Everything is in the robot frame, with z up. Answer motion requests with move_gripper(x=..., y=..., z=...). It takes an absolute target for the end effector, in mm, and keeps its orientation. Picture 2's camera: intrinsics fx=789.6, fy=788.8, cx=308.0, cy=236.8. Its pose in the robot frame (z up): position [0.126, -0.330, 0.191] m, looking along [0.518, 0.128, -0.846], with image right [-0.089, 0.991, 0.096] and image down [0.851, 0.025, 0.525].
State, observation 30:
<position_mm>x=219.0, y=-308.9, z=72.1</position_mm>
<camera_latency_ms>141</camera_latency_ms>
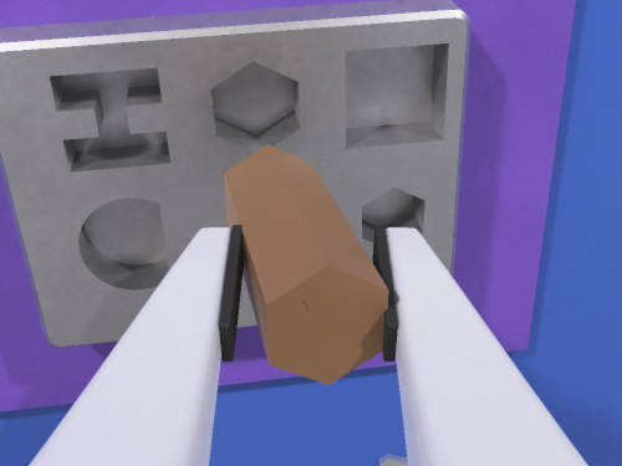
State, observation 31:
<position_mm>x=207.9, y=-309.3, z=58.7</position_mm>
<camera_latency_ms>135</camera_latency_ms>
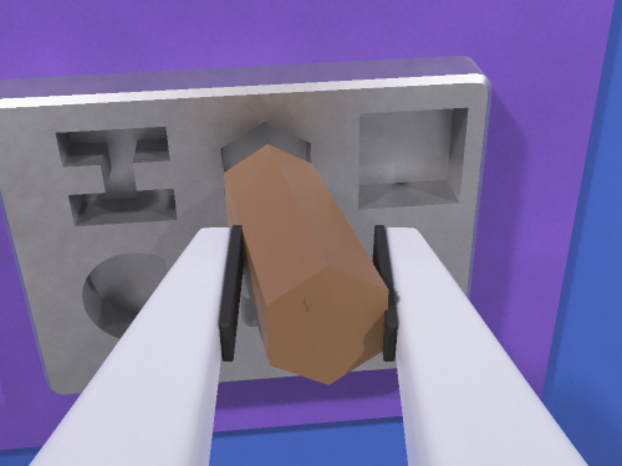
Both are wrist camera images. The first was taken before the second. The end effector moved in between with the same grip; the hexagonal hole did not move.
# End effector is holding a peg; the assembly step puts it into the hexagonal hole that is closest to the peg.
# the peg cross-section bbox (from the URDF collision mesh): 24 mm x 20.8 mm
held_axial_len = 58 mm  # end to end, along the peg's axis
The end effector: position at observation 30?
x=219.0, y=-308.9, z=72.1

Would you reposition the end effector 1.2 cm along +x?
move_gripper(x=219.9, y=-309.3, z=58.7)
